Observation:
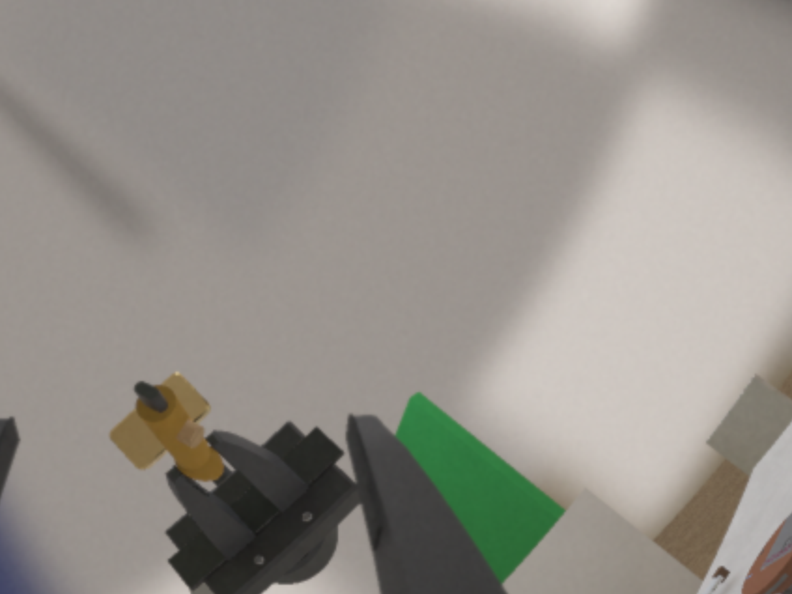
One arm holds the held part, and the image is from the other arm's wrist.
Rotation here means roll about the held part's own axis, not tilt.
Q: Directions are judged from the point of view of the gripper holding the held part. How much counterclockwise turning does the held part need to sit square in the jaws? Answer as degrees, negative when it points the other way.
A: 20
